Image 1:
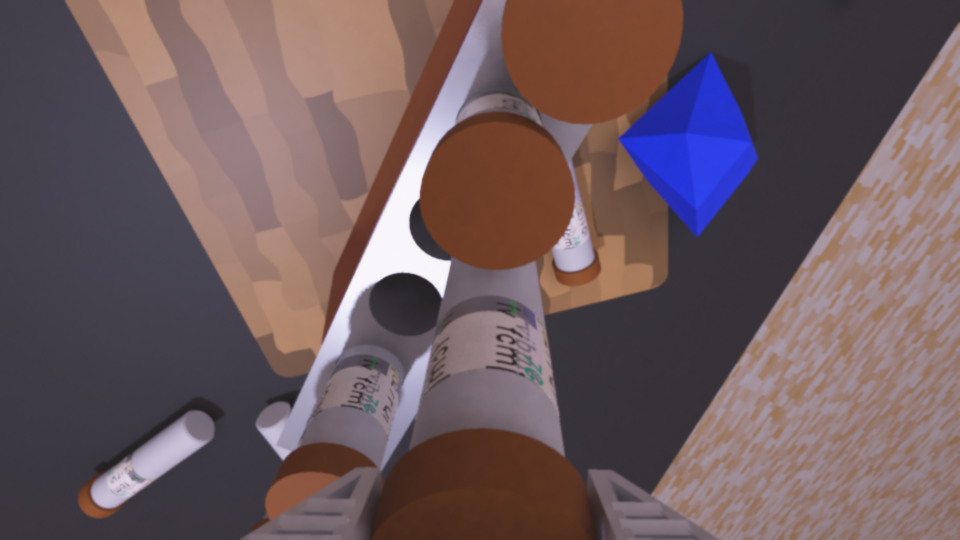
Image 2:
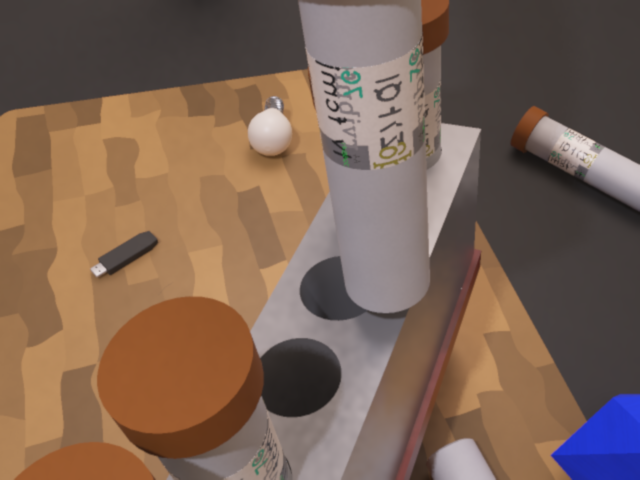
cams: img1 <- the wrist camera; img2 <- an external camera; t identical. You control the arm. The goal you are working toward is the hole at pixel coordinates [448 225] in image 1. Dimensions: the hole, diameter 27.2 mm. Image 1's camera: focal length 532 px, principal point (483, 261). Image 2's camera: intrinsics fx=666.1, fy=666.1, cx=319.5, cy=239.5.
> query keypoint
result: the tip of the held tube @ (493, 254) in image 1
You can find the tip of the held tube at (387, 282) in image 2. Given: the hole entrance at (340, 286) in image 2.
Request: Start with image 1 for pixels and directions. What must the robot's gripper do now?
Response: Tilt the held tube's rear end 3° to the far side, pivoting on its leading end. Shift the held tube 15.9 mm left and 4.9 mm to the near side. Then guide it straight in.
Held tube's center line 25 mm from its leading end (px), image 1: (492, 287)
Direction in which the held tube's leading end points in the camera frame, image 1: [0.03, -0.40, 0.92]
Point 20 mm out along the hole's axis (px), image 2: (332, 246)
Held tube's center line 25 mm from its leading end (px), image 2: (381, 224)
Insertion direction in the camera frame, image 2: [0.13, 0.67, 0.73]
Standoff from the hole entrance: 7.5 mm
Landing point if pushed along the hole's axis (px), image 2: (388, 296)
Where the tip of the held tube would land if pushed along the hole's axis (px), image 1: (493, 244)
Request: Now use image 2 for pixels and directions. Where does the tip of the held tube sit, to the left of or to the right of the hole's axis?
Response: Right
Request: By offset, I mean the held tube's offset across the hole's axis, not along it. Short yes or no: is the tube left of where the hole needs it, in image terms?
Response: No
